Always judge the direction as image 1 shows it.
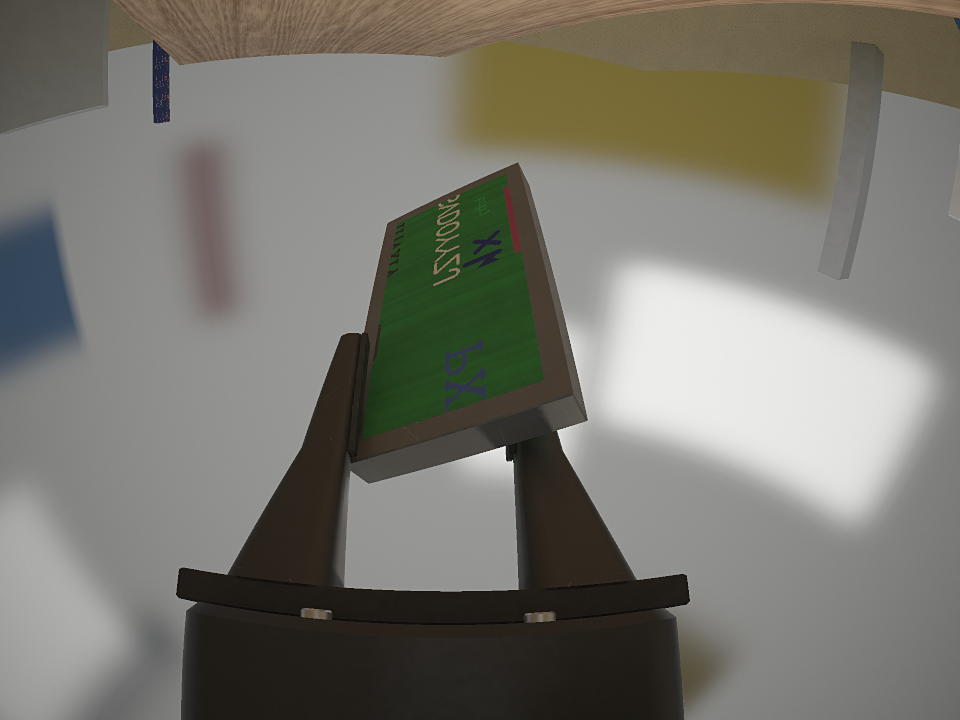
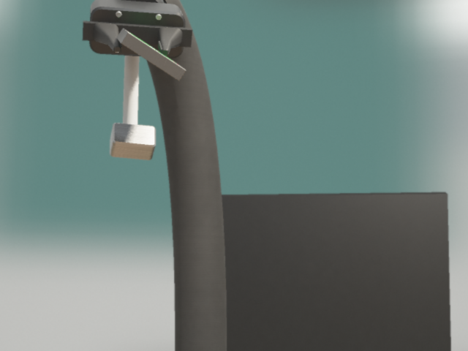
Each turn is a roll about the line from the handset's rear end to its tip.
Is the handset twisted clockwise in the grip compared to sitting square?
no
